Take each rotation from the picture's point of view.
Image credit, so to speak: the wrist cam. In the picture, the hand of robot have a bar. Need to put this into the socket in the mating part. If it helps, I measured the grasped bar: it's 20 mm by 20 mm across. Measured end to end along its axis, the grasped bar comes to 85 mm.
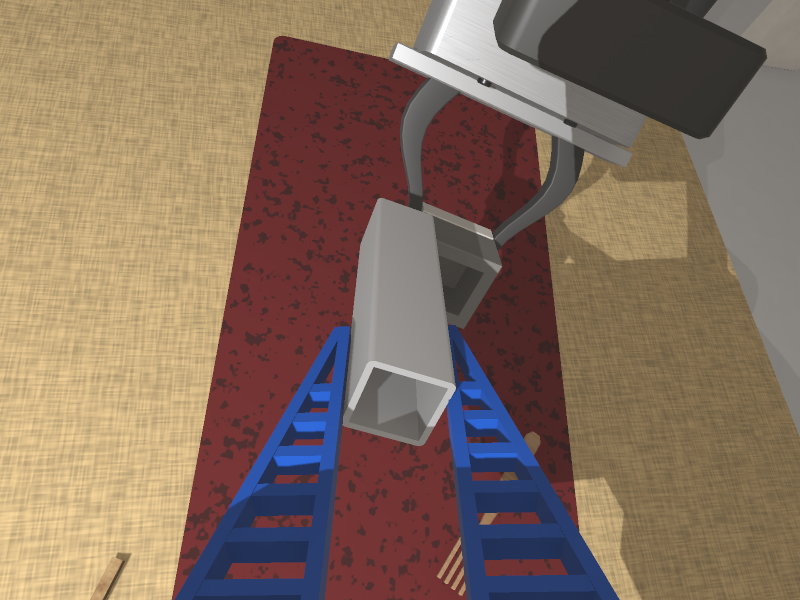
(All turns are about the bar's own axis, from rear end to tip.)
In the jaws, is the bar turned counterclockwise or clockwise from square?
Clockwise
